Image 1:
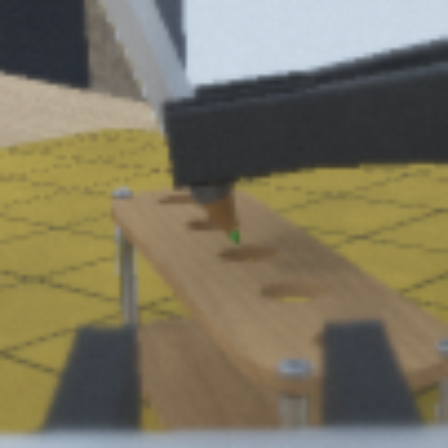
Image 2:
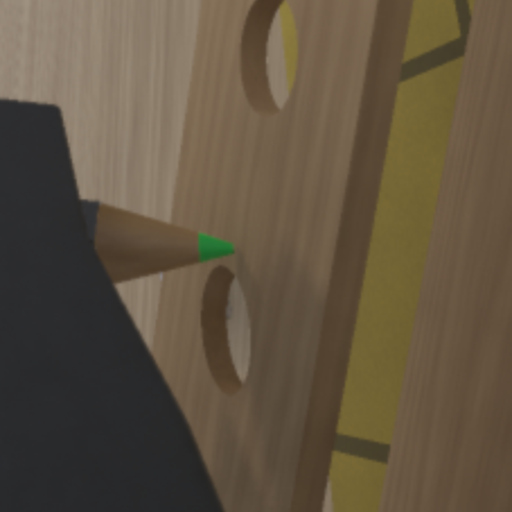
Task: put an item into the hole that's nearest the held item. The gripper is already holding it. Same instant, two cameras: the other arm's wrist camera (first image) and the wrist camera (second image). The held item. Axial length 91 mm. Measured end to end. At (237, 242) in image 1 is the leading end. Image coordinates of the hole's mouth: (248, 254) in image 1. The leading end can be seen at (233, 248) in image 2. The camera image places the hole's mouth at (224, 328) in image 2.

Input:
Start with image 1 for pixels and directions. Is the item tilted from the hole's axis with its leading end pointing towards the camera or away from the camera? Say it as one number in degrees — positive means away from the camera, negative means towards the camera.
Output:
19

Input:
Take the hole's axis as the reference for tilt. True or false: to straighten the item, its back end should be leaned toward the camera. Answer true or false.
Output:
false

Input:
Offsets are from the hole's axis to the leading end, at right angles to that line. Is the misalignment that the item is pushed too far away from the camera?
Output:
Yes

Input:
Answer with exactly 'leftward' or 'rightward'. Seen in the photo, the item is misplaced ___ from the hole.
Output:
leftward

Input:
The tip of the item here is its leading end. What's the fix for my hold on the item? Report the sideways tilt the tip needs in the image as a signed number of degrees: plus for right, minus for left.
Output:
-19°

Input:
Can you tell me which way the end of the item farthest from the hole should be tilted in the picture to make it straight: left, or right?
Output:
Right
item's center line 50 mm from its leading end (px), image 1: (151, 54)
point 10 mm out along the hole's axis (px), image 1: (246, 210)
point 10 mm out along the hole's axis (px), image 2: (139, 326)
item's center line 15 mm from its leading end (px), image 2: (100, 244)
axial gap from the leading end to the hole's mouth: 0.4 mm
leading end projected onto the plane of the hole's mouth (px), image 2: (237, 248)
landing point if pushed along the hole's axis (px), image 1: (237, 244)
